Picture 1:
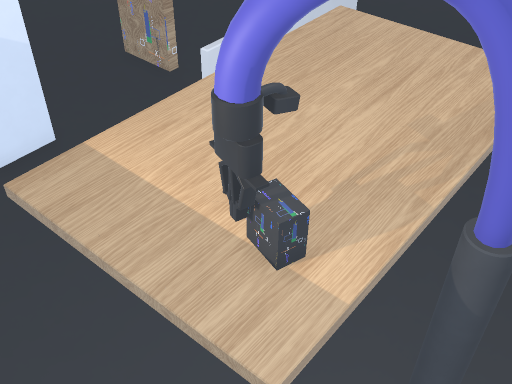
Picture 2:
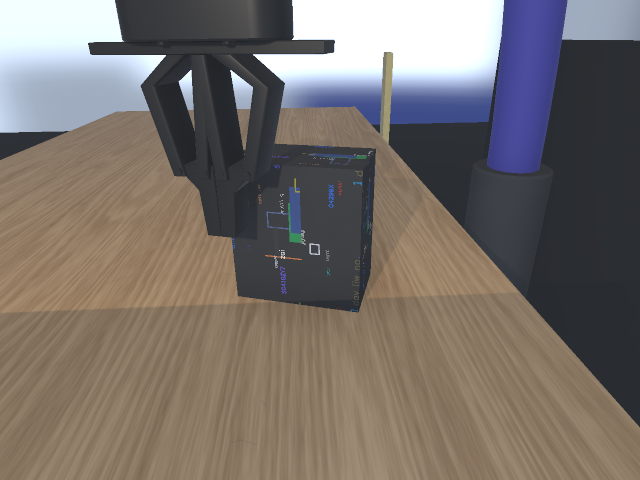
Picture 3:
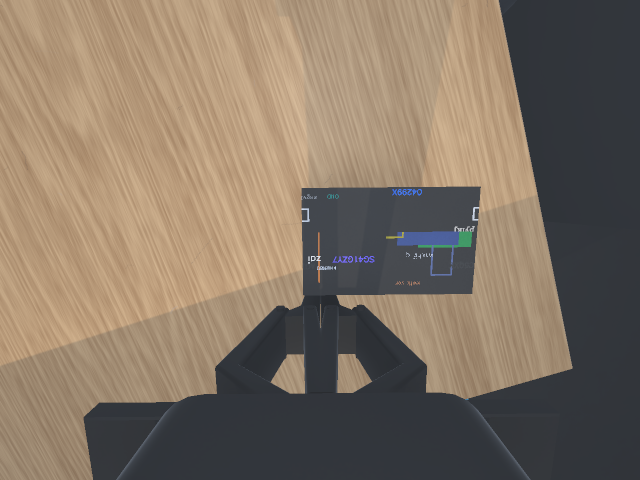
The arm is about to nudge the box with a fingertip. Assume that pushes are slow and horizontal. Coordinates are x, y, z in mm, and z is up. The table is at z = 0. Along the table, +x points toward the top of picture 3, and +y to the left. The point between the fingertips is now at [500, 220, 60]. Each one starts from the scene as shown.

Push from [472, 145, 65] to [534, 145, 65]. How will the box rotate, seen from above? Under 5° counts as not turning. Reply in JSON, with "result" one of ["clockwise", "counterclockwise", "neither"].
{"result": "counterclockwise"}

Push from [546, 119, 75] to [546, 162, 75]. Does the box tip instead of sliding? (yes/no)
no

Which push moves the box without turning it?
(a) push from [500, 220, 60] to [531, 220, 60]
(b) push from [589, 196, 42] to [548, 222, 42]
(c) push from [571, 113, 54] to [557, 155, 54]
(c)

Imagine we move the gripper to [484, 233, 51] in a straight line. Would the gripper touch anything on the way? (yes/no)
no

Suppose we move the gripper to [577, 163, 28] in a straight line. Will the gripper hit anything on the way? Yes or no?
Yes

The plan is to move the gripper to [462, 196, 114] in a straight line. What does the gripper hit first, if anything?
Nothing

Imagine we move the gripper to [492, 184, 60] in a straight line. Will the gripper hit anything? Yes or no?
No
